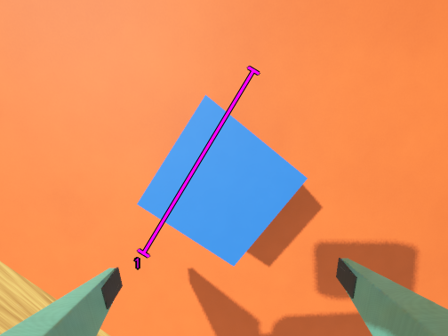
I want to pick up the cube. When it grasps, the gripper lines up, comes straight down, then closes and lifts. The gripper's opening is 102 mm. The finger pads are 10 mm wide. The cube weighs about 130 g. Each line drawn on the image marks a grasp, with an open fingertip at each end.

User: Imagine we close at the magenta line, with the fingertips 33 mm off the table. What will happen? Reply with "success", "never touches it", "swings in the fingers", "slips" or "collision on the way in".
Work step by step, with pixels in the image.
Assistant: Open fingertips: (143, 253) and (253, 70)
Way in: clear.
The fingers overlap it by 19 mm from their tips.
Width at the pads: 51 mm
Once gripped, the pads press on it head-on.
Weight: about 130 g
Center of mass: (221, 179), 15 mm horizontally from the middle of where it's gripped
The pads can hold that.
Answer: success
